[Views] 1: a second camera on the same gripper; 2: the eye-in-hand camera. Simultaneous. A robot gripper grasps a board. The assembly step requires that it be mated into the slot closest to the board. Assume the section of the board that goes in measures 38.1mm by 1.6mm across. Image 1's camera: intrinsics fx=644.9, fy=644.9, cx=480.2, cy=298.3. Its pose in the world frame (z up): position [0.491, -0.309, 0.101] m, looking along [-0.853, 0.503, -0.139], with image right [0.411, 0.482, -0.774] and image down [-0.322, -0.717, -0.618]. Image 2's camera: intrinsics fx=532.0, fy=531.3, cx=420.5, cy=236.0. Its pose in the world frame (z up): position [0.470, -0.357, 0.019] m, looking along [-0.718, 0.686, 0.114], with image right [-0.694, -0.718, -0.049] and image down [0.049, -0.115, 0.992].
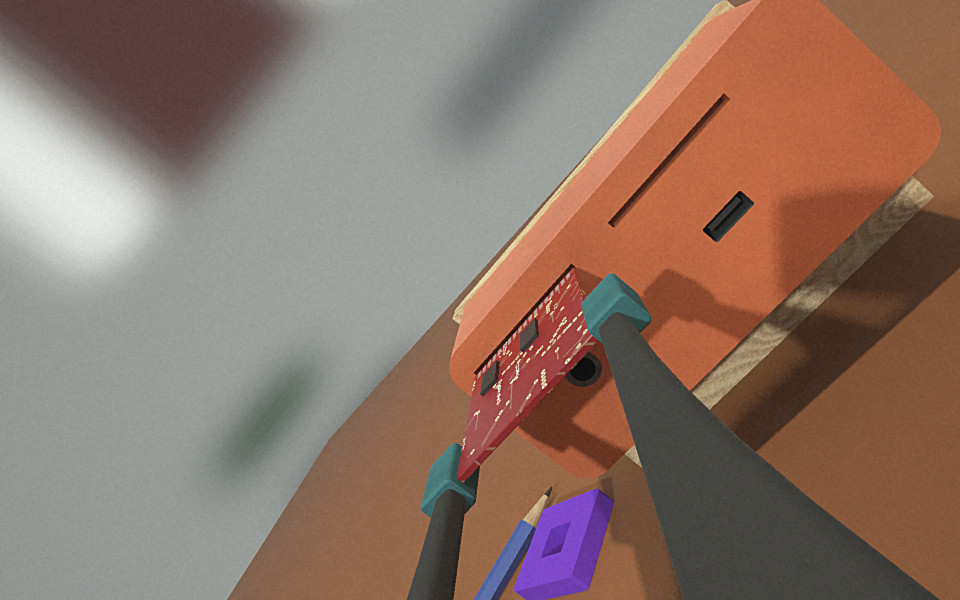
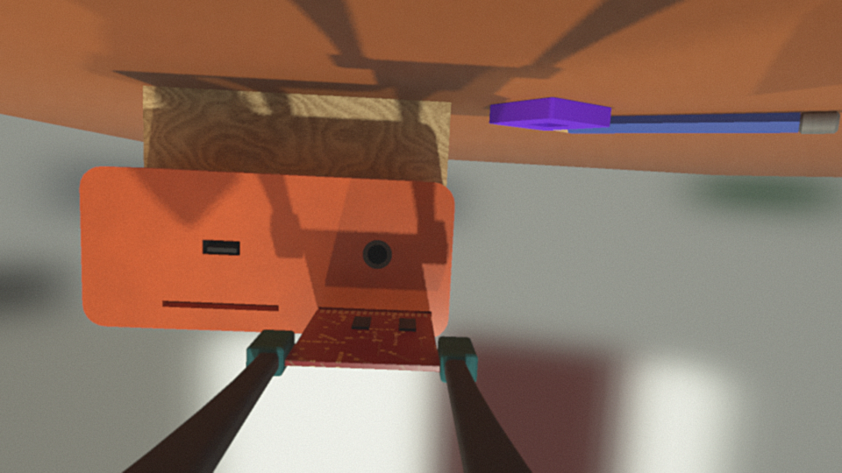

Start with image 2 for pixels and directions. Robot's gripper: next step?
It's lined up and straight, so guide it straight in.
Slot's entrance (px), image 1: (524, 322)
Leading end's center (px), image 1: (525, 325)
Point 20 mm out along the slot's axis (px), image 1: (524, 351)
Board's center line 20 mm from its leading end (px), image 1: (525, 354)
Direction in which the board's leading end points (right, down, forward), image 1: [0.06, -0.28, 0.96]
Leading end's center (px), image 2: (374, 313)
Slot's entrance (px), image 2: (375, 312)
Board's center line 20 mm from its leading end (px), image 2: (370, 331)
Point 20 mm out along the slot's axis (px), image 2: (371, 329)
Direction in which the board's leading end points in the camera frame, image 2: [-0.03, -0.12, 0.99]
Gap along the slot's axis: 2.7 mm
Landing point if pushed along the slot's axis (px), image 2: (374, 311)
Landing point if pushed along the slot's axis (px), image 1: (524, 322)
